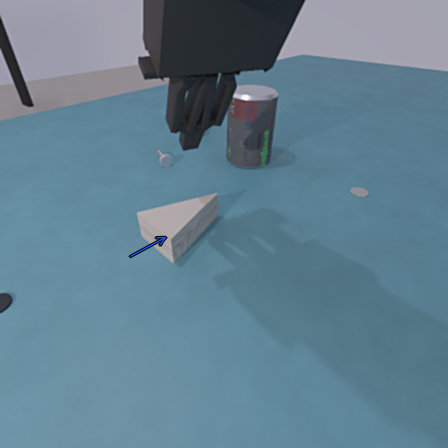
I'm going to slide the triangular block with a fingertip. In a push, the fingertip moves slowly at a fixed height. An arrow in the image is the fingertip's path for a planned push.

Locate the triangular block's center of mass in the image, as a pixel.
[178, 225]
